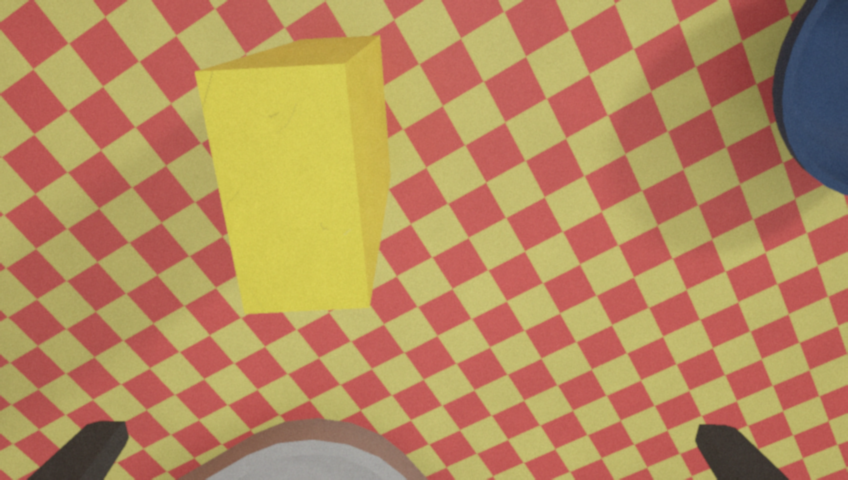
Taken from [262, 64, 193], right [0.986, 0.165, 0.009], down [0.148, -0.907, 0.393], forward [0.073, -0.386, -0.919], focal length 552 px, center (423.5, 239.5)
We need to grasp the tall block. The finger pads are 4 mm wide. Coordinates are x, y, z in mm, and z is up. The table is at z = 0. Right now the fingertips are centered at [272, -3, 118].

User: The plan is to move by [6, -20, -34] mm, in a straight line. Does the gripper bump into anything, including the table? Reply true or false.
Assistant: false
